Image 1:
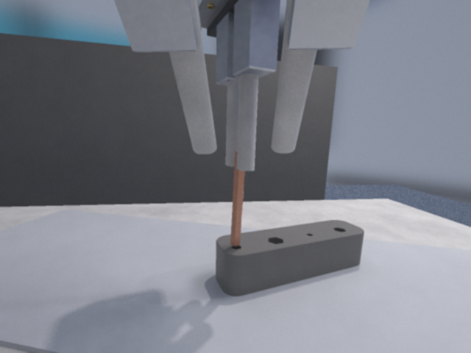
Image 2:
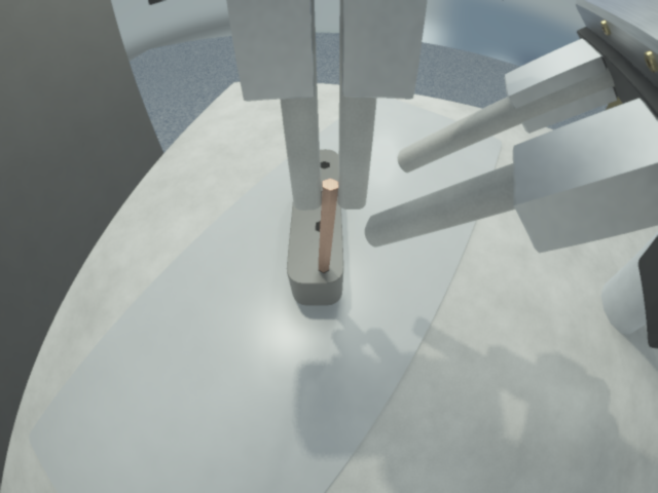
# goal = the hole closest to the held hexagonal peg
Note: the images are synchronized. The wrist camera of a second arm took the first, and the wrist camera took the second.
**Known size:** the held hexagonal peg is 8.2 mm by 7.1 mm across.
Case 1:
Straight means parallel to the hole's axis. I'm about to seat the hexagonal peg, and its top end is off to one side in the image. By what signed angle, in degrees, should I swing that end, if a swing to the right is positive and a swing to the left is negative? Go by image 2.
-4°
